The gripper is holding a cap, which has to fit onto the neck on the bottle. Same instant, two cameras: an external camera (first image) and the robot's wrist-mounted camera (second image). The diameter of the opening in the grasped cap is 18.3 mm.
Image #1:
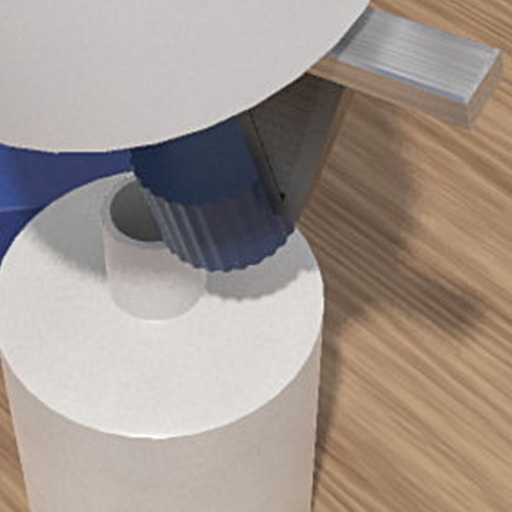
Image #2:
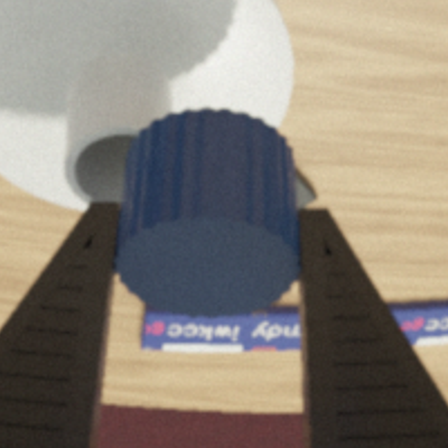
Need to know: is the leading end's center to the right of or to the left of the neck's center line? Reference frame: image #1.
right
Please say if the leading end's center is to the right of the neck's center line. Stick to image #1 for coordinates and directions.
yes
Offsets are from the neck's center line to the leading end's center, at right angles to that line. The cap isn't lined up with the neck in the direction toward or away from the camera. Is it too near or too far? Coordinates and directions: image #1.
Too near
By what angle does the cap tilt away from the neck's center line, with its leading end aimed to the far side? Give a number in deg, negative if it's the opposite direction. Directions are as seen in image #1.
5.0
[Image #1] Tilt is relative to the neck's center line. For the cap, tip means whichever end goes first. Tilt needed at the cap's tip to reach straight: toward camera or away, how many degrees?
Toward, 5.0°
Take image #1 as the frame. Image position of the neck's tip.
(151, 209)
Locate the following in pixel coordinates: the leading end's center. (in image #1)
(229, 209)
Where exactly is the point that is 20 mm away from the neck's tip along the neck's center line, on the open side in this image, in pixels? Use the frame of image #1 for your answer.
(146, 127)
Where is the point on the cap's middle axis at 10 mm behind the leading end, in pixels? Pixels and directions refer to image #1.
(216, 174)
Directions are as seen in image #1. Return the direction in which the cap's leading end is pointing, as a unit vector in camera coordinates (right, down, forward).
[0.24, 0.60, 0.76]
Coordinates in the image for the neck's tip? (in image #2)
(121, 171)
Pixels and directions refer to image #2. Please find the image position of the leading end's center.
(210, 163)
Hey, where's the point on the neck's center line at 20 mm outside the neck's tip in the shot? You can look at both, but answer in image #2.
(124, 265)
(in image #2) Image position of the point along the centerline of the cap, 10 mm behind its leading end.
(209, 218)
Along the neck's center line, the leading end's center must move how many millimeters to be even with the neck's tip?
4 mm
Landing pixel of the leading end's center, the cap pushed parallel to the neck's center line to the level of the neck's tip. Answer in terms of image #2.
(208, 146)
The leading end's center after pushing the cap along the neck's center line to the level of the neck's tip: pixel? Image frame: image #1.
(229, 225)
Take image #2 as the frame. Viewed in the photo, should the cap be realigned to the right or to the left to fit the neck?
Left
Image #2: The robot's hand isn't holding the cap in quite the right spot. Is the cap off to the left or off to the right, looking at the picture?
It's off to the right.
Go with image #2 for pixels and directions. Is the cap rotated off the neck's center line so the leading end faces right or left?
right
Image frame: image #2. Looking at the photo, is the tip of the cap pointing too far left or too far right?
It's pointing too far right.
